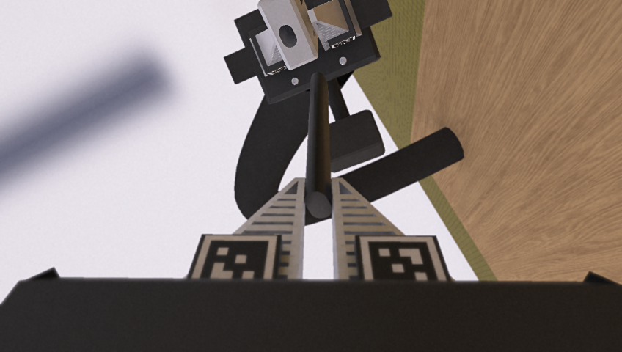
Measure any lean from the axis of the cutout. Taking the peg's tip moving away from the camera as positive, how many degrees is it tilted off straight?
-2°

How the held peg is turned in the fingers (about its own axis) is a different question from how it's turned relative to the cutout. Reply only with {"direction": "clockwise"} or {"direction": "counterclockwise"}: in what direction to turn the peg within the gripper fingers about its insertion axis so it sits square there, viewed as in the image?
{"direction": "clockwise"}

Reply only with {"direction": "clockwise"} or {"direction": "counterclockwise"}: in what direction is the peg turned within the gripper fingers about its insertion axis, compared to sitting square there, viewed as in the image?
{"direction": "counterclockwise"}

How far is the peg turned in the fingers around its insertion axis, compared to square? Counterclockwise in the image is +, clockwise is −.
24°

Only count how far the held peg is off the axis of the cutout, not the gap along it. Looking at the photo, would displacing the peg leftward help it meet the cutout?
Yes

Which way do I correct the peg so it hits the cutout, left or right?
left

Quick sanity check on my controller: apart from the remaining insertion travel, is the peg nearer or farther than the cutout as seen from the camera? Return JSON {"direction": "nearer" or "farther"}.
{"direction": "farther"}

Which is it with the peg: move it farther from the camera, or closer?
Move it closer to the camera, 16.6 mm.
